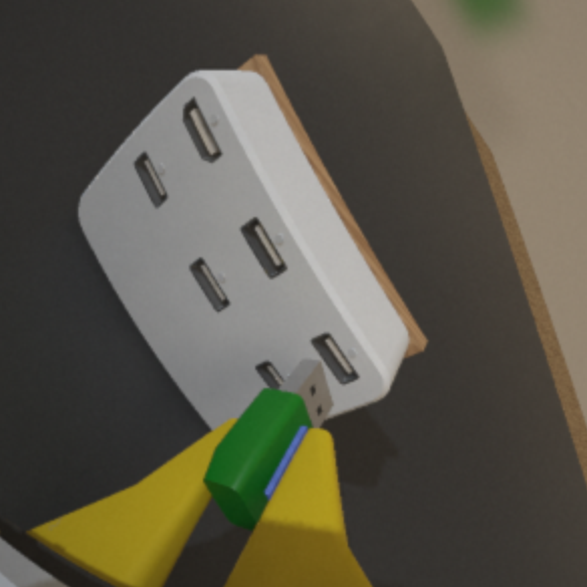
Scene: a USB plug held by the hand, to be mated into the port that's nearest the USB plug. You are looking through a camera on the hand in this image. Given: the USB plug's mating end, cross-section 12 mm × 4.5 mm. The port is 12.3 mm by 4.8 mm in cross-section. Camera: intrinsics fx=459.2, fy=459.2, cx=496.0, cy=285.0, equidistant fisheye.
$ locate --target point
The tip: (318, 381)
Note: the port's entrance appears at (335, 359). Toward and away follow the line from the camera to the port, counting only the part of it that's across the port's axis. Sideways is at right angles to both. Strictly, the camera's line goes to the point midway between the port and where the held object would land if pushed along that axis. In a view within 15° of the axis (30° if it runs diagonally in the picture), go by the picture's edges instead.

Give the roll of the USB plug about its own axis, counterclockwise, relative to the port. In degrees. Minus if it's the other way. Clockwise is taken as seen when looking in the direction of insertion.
-25.5

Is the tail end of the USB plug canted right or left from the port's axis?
Left

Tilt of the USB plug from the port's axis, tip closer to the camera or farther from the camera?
Closer

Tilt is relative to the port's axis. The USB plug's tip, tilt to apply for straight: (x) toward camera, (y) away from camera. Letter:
y

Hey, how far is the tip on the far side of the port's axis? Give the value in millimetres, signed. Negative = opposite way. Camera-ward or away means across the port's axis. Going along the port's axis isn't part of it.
-0.7
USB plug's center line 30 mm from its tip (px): (245, 487)
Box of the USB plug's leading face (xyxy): [303, 357, 334, 405]
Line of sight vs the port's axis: 39.7°
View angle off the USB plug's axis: 49.1°
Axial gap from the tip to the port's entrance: 10.1 mm
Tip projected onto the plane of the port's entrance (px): (335, 356)
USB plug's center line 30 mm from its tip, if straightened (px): (254, 483)
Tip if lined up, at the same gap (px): (318, 384)
